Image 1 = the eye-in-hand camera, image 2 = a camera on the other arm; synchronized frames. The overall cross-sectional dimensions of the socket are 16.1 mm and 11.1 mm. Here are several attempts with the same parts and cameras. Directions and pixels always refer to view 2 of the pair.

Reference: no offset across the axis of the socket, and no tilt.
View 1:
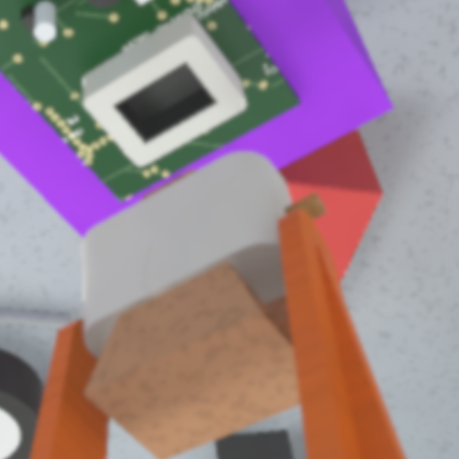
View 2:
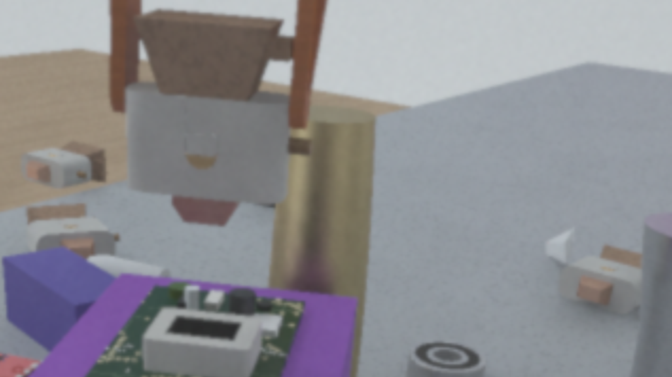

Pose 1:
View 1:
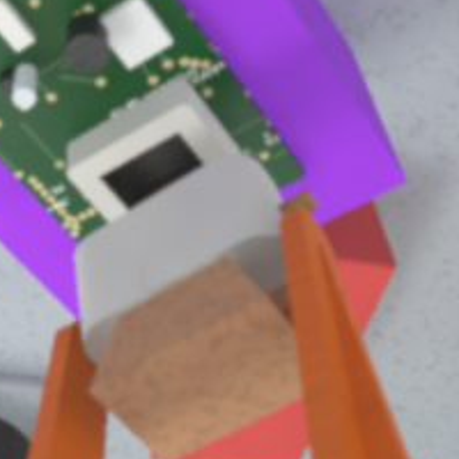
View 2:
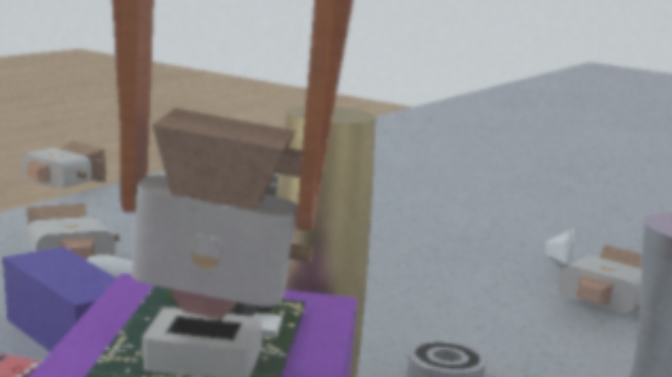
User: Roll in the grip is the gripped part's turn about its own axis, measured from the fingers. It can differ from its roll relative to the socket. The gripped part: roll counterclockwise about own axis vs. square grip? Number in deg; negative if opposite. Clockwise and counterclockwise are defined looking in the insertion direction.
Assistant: 0
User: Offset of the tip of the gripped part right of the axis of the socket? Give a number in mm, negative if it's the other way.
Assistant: 0
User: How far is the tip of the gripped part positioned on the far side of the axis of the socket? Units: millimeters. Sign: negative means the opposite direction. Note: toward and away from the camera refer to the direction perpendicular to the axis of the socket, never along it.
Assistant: -3
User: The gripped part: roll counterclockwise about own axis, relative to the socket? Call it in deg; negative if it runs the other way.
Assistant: 0
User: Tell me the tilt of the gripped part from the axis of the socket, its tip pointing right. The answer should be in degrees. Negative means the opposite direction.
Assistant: -5

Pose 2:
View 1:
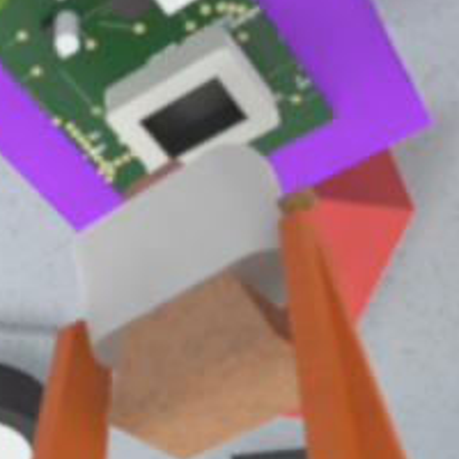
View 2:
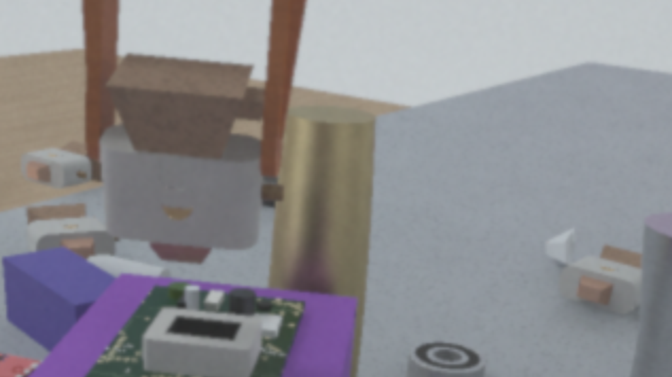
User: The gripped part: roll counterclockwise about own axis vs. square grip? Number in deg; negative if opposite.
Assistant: 3
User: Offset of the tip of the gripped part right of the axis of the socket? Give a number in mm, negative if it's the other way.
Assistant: -5
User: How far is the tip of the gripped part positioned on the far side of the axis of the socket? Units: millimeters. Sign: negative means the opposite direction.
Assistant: 5
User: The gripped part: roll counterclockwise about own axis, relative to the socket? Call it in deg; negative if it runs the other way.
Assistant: 4
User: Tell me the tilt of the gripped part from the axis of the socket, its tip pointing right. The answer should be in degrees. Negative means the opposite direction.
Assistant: 1
